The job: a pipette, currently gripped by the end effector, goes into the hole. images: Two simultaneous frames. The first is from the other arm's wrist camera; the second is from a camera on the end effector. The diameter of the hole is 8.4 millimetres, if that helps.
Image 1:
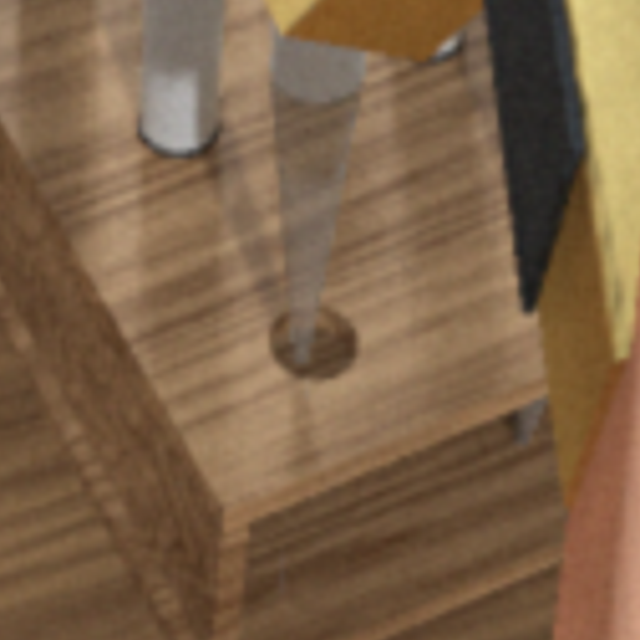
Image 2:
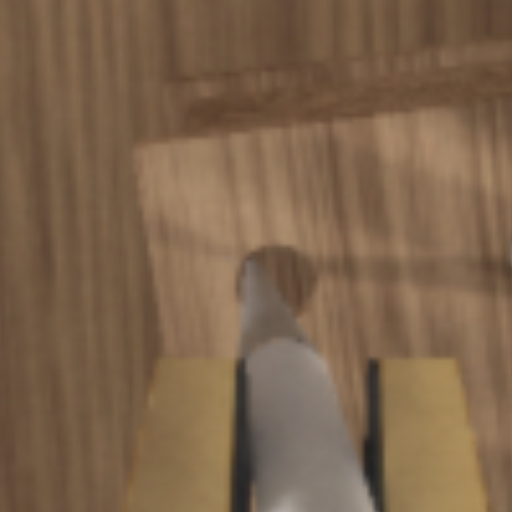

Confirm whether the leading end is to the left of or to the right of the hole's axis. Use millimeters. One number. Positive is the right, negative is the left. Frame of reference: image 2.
-2

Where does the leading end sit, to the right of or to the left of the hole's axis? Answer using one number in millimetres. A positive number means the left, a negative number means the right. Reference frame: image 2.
2

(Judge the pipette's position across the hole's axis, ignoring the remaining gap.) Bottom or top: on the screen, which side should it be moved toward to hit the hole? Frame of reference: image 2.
bottom

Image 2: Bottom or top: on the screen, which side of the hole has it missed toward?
top

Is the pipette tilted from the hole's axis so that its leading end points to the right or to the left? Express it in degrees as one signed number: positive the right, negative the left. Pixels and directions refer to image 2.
-5.3
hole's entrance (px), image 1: [313, 342]
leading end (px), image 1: [300, 356]
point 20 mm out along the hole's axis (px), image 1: [329, 215]
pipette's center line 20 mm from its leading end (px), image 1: [308, 213]
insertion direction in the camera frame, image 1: [0.01, 0.64, 0.77]
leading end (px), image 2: [252, 266]
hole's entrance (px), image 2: [276, 284]
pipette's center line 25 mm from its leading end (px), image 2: [271, 339]
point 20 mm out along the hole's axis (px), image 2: [273, 341]
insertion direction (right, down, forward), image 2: [0.00, -0.37, 0.93]
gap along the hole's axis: 2 mm
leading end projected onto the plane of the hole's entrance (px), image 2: [253, 261]
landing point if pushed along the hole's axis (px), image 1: [298, 369]
